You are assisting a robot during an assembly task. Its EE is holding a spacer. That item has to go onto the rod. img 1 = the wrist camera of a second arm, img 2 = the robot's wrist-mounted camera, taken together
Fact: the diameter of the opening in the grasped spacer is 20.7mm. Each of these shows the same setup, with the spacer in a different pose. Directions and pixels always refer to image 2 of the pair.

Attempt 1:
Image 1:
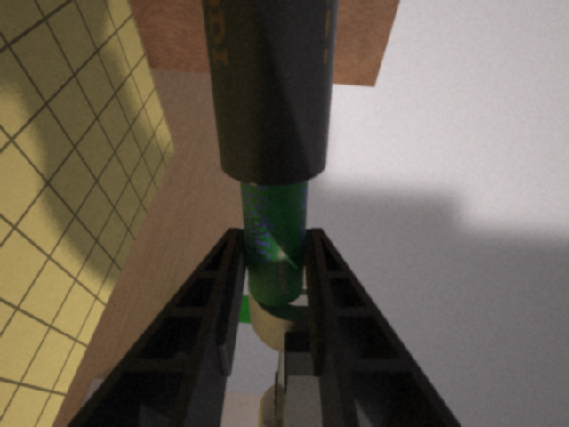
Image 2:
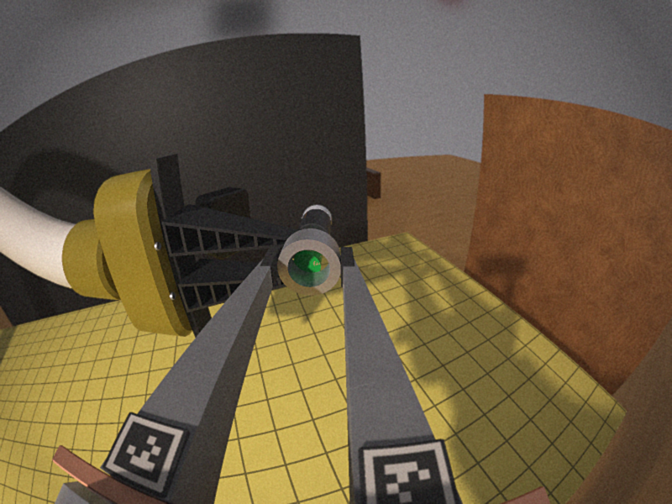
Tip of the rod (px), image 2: [306, 266]
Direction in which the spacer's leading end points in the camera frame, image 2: [0.00, -0.43, 0.90]

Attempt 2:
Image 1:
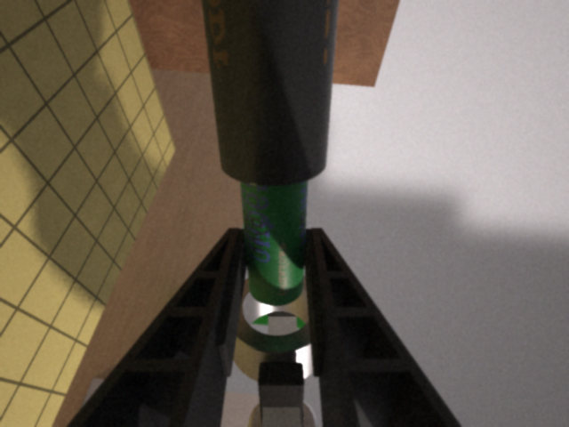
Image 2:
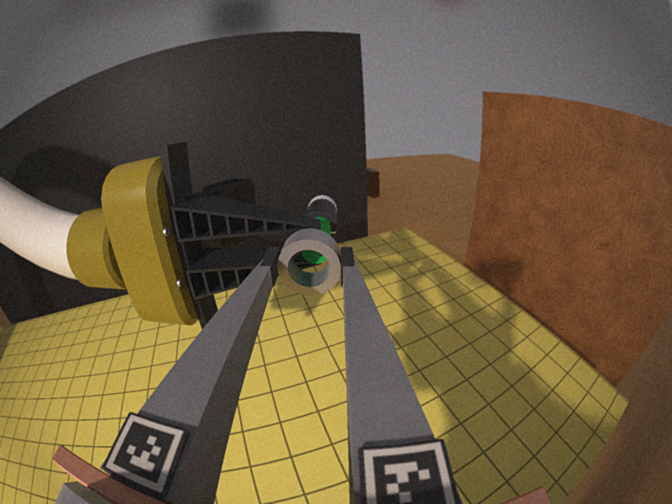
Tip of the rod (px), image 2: [315, 251]
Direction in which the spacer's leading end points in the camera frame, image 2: [0.00, -0.43, 0.90]

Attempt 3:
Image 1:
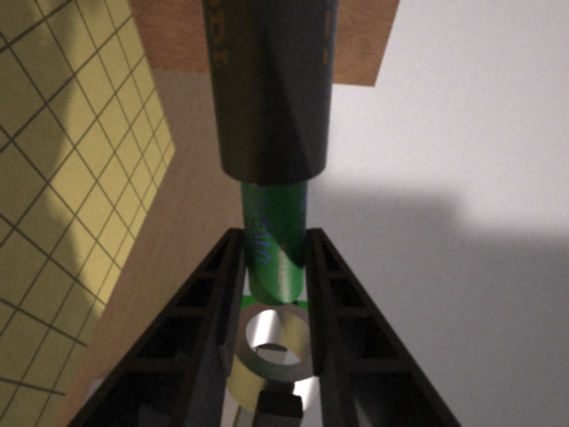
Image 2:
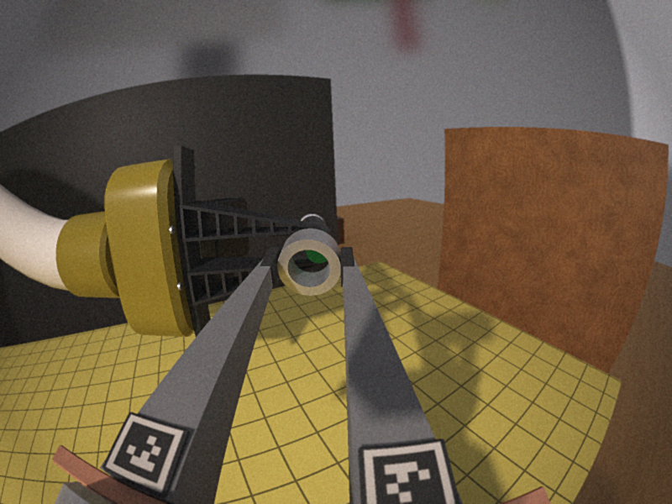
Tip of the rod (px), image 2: [319, 250]
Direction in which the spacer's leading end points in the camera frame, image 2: [0.00, -0.43, 0.90]

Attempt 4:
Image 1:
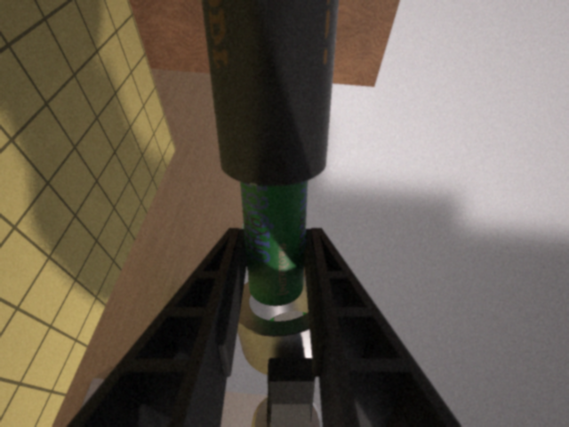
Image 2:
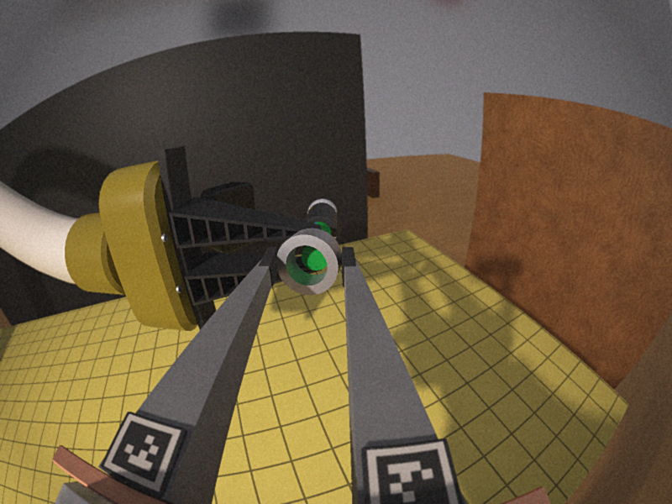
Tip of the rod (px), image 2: [315, 257]
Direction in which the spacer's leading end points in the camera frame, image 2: [0.16, -0.29, 0.94]

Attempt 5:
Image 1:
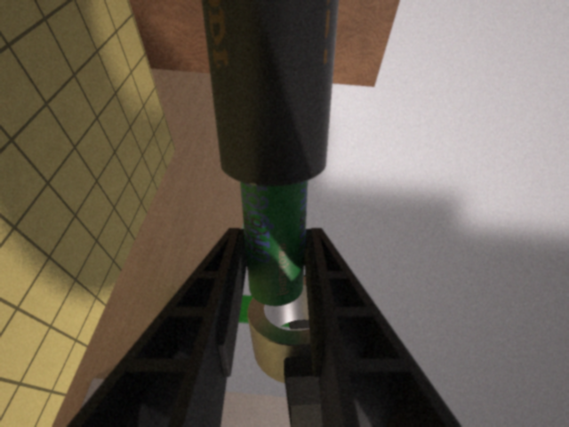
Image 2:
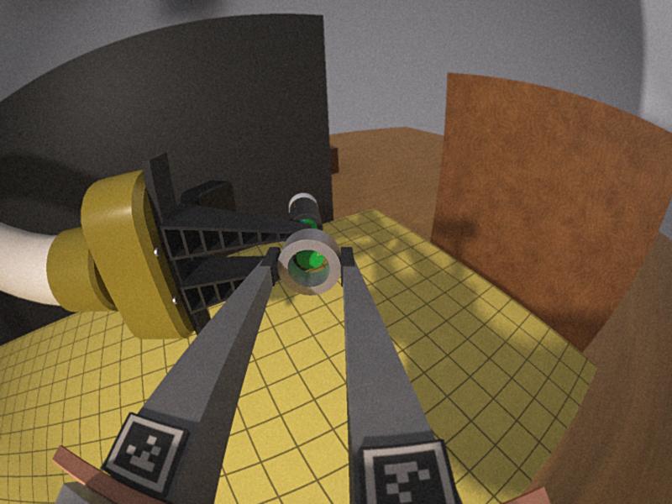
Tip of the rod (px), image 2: [310, 257]
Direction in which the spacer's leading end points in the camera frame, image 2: [0.00, -0.43, 0.90]

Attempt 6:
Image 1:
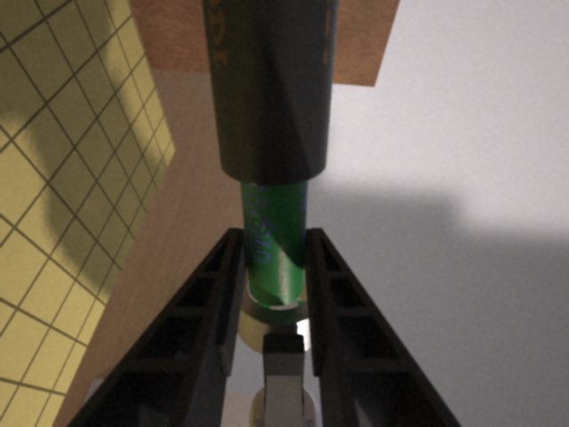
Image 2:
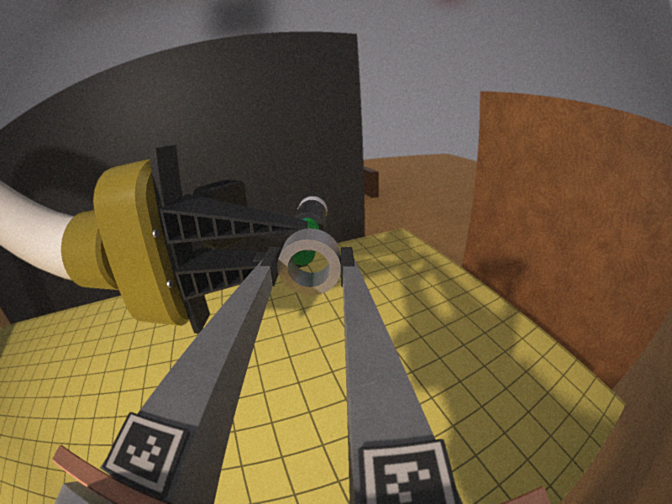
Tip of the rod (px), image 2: [301, 252]
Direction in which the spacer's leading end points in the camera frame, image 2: [0.00, -0.43, 0.90]
